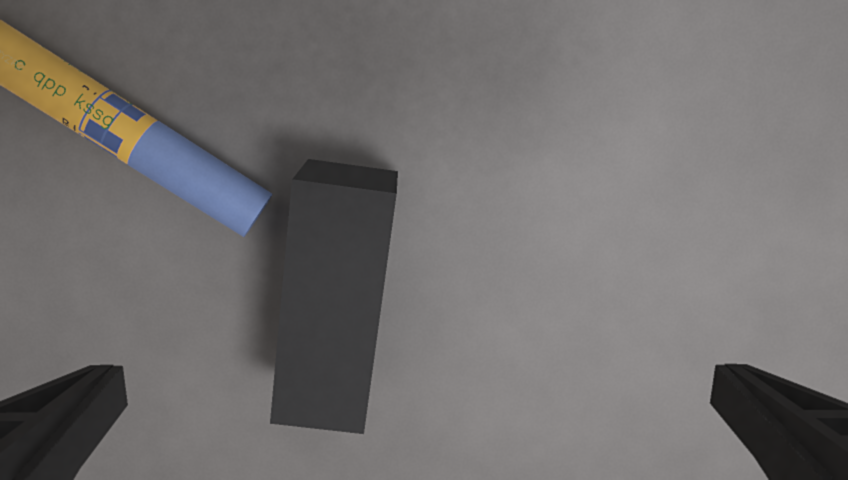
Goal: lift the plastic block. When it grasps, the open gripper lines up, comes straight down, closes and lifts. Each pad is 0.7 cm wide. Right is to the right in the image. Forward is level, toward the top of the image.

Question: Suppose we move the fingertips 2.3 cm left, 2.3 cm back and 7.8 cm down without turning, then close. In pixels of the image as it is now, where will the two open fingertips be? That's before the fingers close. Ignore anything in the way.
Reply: [163, 322] and [506, 322]

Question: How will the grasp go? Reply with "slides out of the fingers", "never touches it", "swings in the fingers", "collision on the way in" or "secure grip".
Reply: never touches it

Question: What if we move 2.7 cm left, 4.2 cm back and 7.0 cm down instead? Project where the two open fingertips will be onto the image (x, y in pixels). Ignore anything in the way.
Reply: [146, 399] and [493, 398]

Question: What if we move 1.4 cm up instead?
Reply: [88, 432] and [751, 429]
